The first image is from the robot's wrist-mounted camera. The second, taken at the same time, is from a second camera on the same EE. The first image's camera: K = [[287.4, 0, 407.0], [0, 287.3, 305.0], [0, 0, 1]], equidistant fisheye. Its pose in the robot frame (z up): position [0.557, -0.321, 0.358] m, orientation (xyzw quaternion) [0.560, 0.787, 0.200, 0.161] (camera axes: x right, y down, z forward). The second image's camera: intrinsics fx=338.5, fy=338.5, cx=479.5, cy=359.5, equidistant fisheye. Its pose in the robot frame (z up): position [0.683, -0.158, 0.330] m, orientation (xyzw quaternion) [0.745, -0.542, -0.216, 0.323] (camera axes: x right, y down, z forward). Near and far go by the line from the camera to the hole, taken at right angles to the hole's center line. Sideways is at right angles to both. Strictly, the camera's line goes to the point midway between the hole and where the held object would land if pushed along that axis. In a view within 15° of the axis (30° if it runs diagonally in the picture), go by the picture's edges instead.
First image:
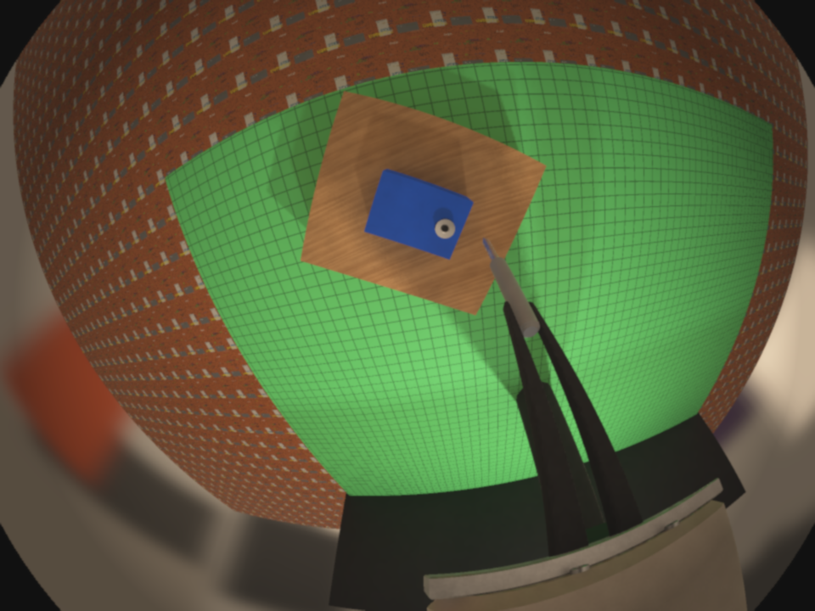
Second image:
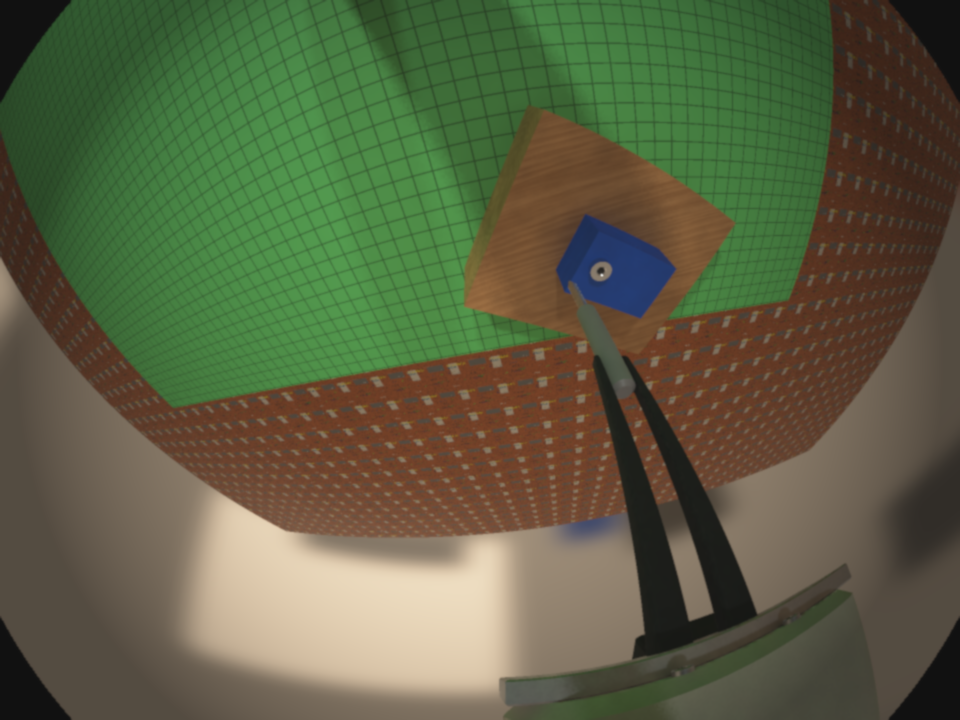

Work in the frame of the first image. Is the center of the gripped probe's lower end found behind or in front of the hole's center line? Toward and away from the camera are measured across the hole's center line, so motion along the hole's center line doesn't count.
Behind

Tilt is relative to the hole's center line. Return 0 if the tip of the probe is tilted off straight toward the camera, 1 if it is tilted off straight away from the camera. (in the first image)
0

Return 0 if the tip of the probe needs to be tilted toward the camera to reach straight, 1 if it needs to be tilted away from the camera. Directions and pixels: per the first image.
1

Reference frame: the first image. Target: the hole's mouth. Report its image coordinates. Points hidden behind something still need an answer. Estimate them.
(445, 228)

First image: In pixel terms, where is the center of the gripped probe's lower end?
(483, 237)

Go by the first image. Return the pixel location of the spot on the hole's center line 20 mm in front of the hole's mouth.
(447, 235)

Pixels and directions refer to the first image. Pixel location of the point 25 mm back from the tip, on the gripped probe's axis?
(491, 252)

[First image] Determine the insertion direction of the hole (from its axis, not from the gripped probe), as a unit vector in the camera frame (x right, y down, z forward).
[0.03, -0.50, 0.87]

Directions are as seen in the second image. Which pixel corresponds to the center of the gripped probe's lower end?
(569, 280)

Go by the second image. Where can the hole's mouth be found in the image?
(601, 271)

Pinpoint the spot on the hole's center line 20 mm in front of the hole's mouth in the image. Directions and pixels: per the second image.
(610, 287)

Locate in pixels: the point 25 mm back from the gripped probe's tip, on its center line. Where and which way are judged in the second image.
(579, 298)

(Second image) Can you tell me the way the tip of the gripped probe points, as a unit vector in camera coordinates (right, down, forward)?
[0.00, -0.61, 0.79]

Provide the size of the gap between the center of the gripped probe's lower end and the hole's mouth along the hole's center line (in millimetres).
16

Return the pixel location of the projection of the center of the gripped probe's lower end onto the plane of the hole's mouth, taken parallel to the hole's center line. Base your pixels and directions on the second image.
(563, 268)

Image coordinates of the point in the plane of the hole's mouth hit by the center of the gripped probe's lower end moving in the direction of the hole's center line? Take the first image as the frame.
(479, 232)
